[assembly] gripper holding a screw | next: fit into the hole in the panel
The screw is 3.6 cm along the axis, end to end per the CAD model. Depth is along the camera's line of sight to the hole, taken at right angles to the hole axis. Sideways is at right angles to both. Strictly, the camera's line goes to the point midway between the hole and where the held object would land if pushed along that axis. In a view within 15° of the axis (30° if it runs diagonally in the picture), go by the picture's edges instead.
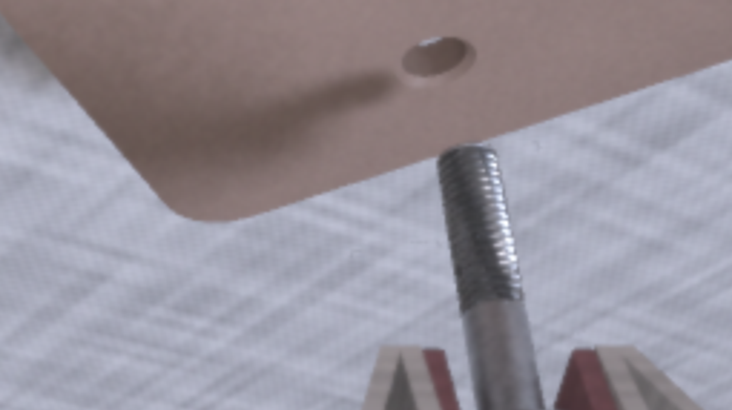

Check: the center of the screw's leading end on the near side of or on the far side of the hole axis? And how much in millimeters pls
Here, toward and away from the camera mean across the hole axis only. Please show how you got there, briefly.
Tip at [466, 157], hole at [435, 63]
Gap along the axis ≈ 11.4 mm
Pushed straight in, it lands at [442, 66]
Its miss has a component of 4.7 px to the far side
Scale that way ≈ 5.77 px/mm
Offset = 4.7 / 5.77 = 0.8 mm
Answer: 0.8 mm to the far side
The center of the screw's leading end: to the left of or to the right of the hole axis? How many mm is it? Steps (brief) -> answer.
Tip at [466, 157], hole at [435, 63]
Gap along the axis ≈ 11.4 mm
Pushed straight in, it lands at [442, 66]
Its miss has a component of 5.7 px right
Scale that way ≈ 10.28 px/mm
Offset = 5.7 / 10.28 = 0.6 mm
Answer: 0.6 mm right
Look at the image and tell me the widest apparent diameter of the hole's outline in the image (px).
67
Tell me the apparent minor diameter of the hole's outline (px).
38
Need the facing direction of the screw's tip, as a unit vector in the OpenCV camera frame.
[0.00, -0.86, 0.52]
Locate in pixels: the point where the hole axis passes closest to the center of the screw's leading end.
[459, 155]
